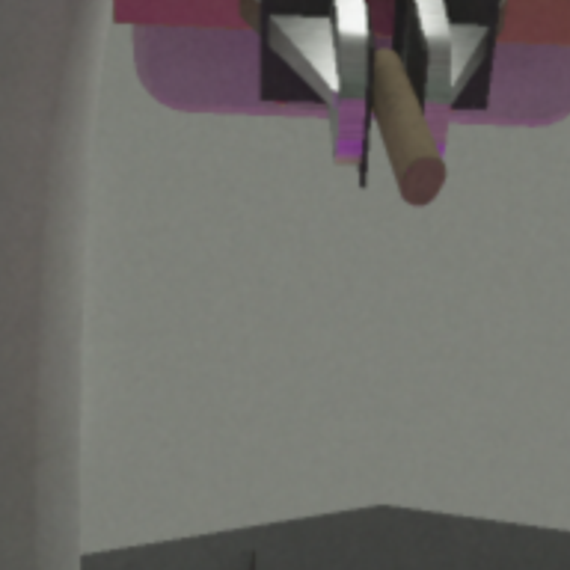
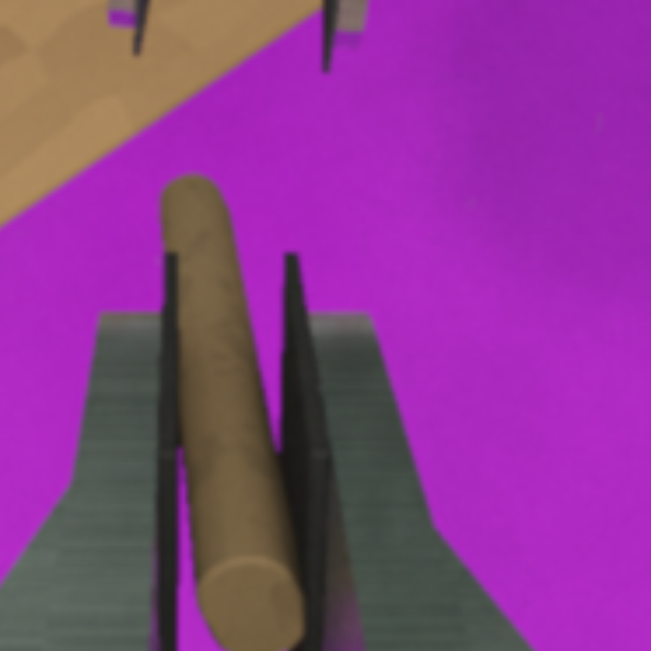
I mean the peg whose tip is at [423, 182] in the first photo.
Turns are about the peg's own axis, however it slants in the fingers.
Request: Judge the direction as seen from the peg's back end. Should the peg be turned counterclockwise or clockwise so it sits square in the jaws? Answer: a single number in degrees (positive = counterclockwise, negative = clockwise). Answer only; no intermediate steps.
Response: -22

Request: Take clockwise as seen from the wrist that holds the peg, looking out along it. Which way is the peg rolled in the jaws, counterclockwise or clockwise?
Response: counterclockwise

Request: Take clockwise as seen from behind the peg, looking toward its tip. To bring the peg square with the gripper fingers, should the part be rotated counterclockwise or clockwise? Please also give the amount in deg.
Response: clockwise, 22°

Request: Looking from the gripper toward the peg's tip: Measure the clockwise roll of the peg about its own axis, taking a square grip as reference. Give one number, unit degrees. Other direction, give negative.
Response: -22
